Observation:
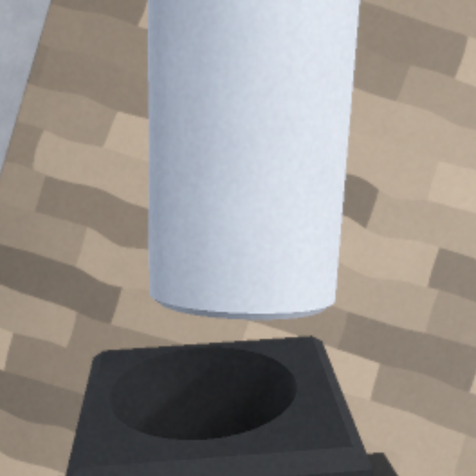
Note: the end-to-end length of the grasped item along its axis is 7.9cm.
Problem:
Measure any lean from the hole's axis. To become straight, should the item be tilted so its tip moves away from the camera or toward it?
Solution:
It should be tilted so its tip moves away from the camera.
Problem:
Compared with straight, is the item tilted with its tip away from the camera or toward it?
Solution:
It's tilted with its tip toward the camera.
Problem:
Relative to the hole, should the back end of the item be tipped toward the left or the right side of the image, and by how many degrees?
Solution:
Toward the left side, 5 degrees
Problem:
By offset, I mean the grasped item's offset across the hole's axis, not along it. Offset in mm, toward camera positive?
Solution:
0.9 mm
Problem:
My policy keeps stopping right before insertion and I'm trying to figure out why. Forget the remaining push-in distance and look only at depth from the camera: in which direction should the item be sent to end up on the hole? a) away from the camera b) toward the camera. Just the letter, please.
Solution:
a
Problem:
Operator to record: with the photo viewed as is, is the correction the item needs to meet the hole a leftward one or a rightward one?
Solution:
Leftward
